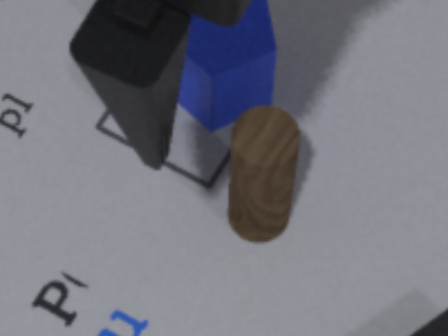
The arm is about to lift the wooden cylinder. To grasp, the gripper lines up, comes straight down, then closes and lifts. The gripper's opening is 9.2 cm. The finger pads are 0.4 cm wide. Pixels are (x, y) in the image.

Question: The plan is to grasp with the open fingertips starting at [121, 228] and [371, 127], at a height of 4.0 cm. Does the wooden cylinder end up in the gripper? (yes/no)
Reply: yes
